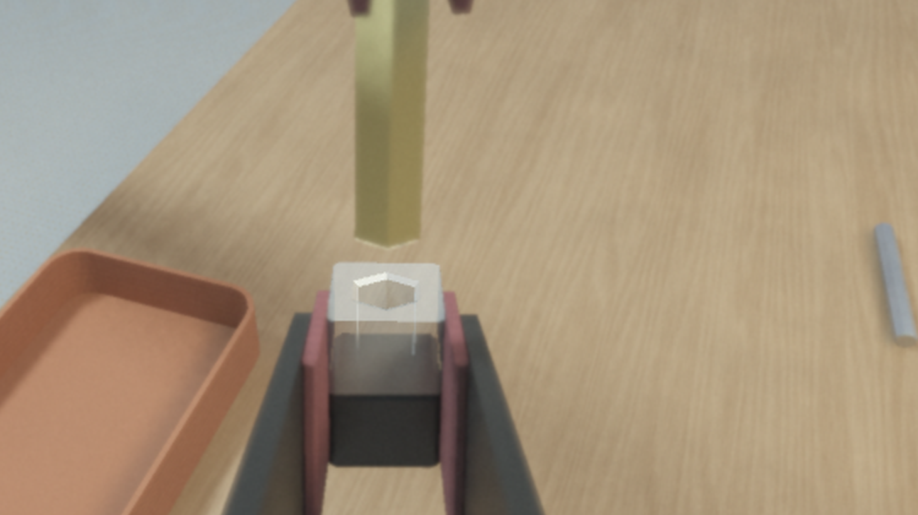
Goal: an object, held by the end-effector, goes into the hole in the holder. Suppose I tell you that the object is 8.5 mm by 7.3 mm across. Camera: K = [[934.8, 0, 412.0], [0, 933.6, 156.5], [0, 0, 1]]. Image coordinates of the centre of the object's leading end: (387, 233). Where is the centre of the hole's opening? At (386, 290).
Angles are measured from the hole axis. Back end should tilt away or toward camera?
away

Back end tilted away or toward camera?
toward

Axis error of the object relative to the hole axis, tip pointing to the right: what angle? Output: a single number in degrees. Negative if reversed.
-1

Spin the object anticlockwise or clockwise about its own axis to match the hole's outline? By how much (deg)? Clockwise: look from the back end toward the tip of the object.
1° clockwise

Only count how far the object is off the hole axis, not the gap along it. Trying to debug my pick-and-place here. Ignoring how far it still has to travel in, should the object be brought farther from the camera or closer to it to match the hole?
Farther

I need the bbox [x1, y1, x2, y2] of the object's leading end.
[359, 218, 415, 248]

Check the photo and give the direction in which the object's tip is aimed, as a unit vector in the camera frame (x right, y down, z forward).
[-0.03, 0.90, 0.42]

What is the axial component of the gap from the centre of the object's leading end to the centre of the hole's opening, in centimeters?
1.71

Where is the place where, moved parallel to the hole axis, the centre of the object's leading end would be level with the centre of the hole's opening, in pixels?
(385, 362)

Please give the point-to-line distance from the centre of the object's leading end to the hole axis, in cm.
1.82
